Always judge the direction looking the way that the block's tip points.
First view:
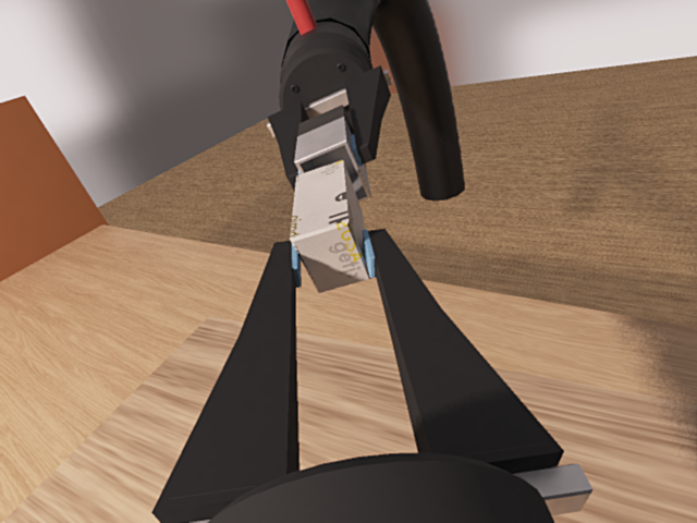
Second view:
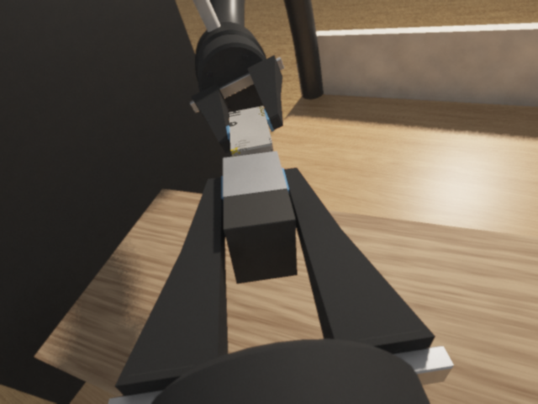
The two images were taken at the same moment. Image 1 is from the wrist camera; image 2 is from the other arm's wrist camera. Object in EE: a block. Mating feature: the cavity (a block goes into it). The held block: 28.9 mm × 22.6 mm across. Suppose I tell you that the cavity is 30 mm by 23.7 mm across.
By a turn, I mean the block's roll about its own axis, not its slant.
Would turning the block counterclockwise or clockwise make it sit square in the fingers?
Clockwise

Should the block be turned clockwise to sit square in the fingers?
Yes
